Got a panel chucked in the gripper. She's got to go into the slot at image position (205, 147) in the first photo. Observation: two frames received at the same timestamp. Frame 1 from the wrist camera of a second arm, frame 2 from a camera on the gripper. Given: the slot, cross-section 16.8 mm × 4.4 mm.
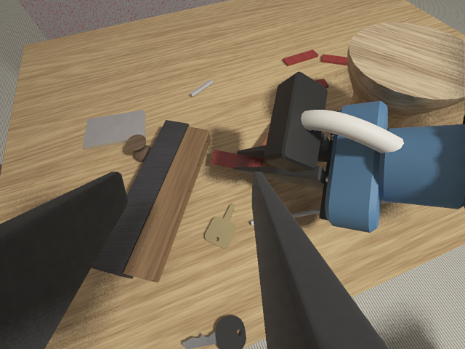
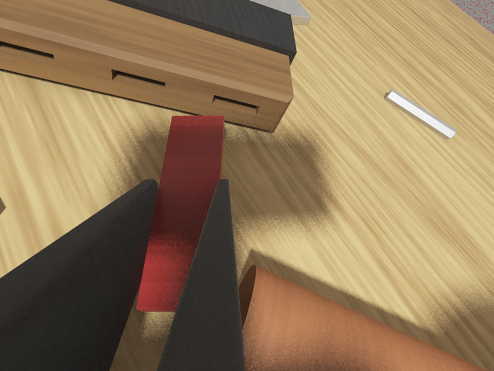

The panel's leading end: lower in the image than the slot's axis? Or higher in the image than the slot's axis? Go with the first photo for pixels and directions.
Lower
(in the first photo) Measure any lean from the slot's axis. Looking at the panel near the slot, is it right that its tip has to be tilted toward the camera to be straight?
No
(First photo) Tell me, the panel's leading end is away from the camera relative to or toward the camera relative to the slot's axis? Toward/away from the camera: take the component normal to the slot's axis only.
Toward
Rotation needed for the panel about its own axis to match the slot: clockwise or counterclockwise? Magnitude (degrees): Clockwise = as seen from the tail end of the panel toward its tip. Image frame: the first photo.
Clockwise, 18 degrees
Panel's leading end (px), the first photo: (212, 156)
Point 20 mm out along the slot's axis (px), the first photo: (222, 150)
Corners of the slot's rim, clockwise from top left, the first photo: (207, 140), (208, 142), (203, 154), (203, 151)
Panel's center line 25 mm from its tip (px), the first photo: (234, 161)
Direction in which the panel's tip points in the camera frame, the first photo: [-0.97, -0.19, 0.11]
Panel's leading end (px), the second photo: (198, 119)
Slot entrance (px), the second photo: (235, 105)
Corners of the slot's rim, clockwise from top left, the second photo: (214, 94), (259, 106), (255, 115), (211, 104)
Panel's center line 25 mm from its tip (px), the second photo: (190, 186)
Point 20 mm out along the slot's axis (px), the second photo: (234, 147)
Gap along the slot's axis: 12.7 mm
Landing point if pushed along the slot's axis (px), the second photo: (202, 93)
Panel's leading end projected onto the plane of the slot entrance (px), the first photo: (202, 154)
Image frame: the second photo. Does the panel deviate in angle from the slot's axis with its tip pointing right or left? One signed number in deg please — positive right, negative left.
0
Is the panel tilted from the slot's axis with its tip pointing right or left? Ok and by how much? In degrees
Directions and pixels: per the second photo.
0 degrees
